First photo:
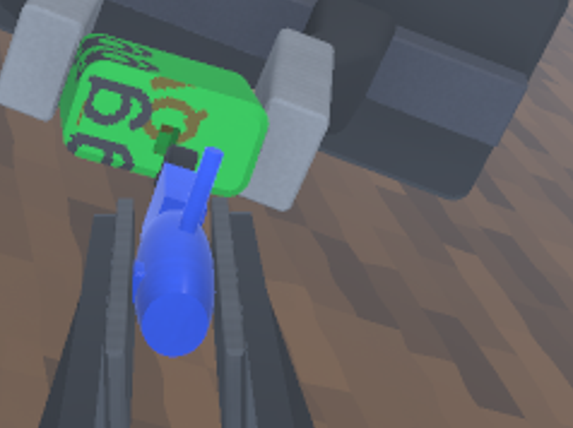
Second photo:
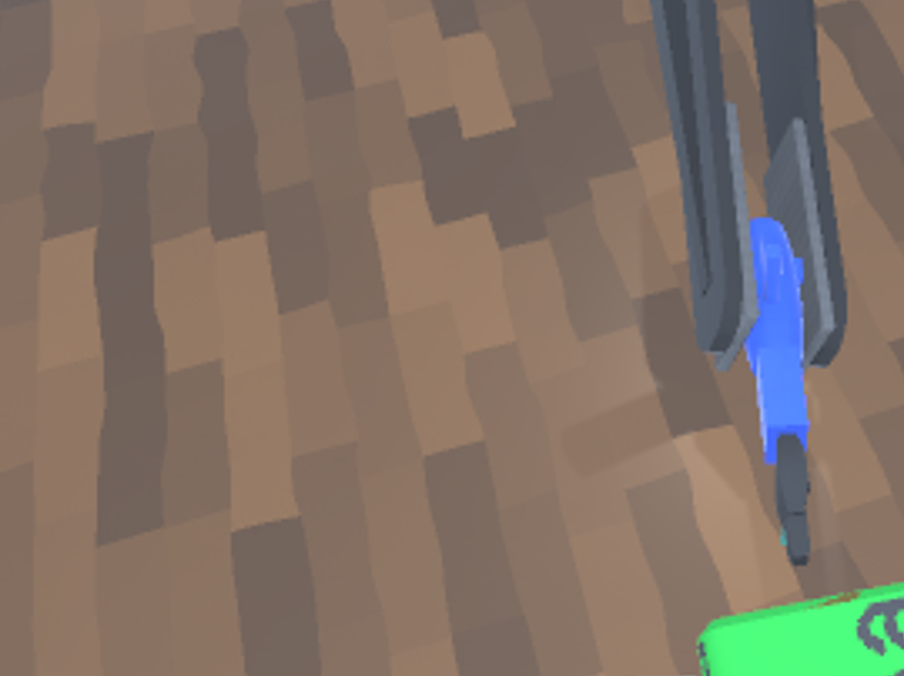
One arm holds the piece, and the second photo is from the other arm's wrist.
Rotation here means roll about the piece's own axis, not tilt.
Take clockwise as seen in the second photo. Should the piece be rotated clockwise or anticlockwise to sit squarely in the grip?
Clockwise
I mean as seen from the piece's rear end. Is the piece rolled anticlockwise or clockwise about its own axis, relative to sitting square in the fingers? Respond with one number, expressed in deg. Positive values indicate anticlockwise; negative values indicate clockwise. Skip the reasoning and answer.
-19
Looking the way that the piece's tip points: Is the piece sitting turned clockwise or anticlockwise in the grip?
Clockwise
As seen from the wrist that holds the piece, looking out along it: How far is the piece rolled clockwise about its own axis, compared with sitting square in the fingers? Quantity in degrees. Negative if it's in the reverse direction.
19
